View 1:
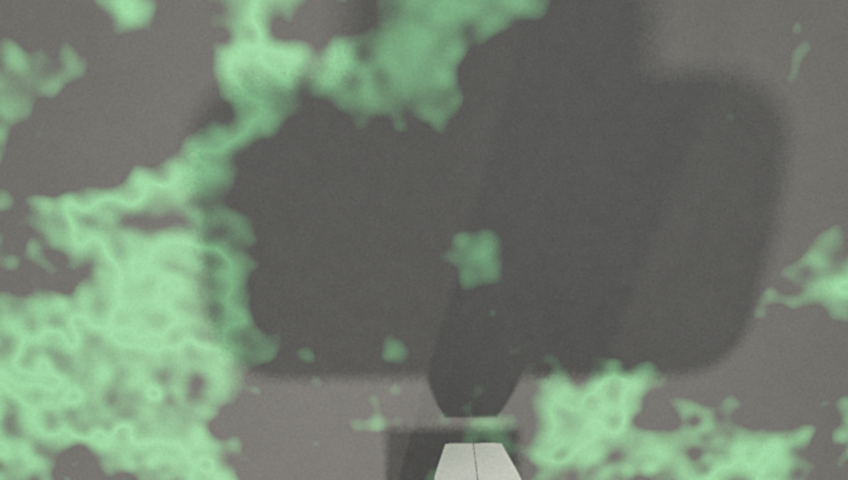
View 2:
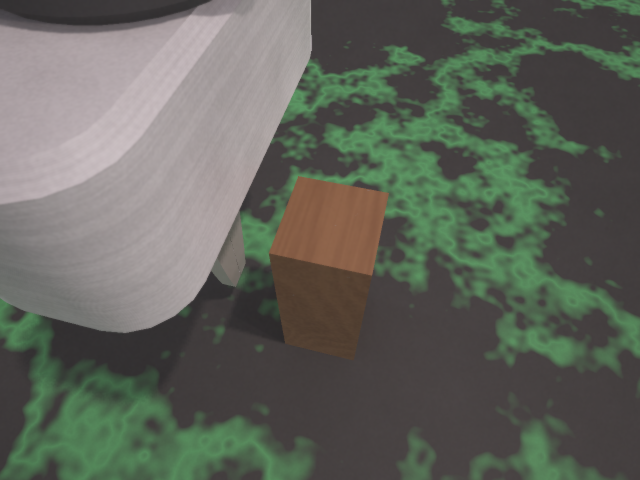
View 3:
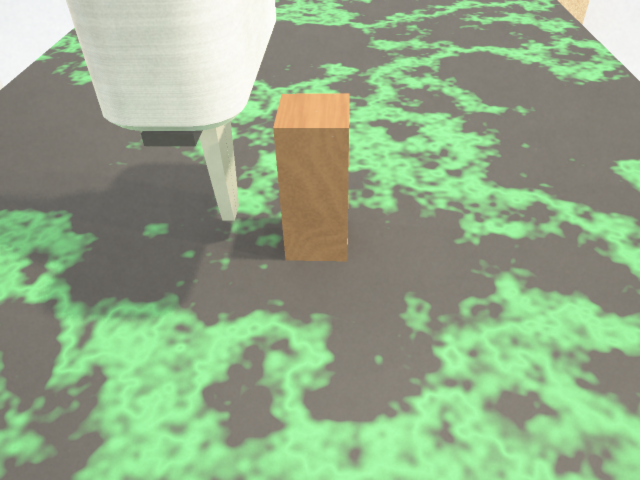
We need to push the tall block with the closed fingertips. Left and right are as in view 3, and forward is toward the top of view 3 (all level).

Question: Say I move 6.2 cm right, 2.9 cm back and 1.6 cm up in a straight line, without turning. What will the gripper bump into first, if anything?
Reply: The tall block
